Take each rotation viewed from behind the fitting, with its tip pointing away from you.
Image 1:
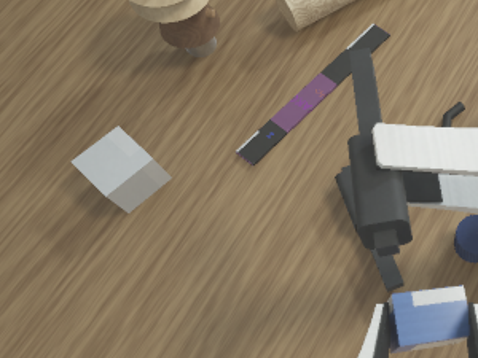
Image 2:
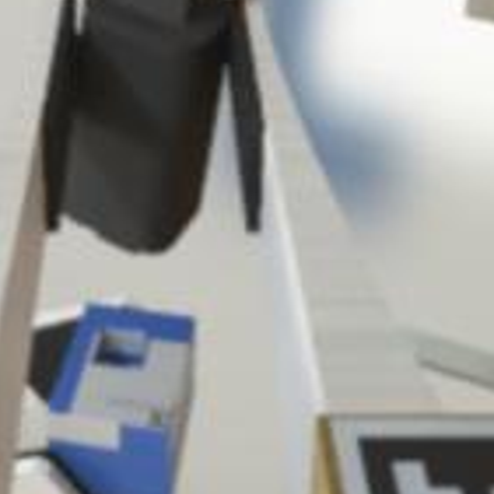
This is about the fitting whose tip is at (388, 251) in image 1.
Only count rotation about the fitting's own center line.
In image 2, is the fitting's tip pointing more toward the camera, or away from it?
away
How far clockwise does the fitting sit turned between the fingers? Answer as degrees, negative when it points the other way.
27
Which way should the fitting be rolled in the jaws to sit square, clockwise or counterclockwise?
counterclockwise
